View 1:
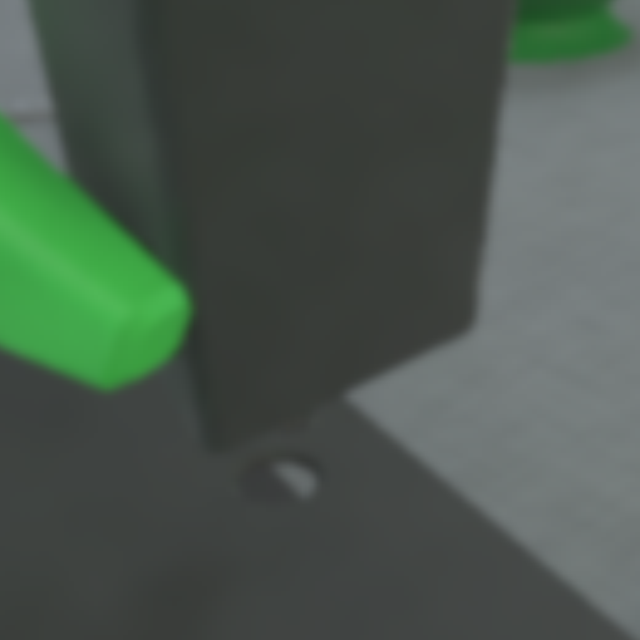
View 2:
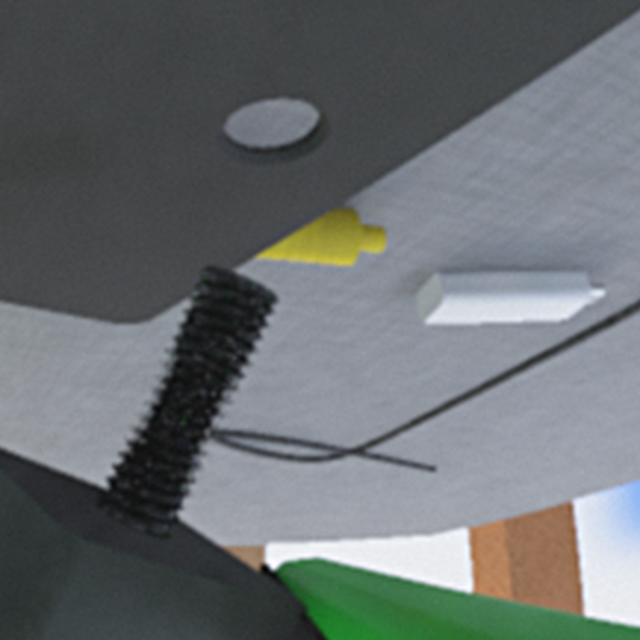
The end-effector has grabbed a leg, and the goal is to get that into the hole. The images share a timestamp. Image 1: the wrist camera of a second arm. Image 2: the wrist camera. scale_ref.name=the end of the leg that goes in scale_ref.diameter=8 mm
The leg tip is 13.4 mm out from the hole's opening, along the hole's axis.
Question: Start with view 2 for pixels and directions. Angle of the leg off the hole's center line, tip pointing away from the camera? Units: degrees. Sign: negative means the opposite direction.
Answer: -11
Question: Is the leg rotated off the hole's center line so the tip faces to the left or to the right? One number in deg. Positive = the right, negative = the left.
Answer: 30
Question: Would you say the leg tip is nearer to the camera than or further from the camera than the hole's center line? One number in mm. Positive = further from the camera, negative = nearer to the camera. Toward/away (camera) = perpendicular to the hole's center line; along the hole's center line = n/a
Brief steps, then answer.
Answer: View 2: tip at (241, 282), hole at (273, 134)
View 1: tip at (283, 400), hole at (275, 475)
Let g be the gap along the axis, d the offset away from view 2's camera, and s the offset to the right in view 2
s ≈ -4.9 mm
In view 2 it looks 12.8 mm out along the axis: 0.83 g + 0.55 d + 0.02 s = 12.8
In view 1 it looks 1.3 mm across the axis (right is positive): 0.94 d + 0.34 s = 1.3
Solving: g = 13.4 mm, d = 3.2 mm
Answer: 3.2
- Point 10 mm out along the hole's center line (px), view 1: (271, 401)
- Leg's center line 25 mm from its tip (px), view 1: (275, 266)
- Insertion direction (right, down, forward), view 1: [0.02, 0.84, 0.55]
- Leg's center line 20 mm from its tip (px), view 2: (150, 483)
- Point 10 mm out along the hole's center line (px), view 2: (288, 226)
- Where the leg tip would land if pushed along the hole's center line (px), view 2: (227, 158)
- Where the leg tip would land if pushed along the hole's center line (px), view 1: (289, 503)
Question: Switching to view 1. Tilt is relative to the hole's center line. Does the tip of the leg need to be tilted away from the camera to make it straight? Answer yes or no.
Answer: no
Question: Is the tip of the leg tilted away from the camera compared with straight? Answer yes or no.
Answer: yes
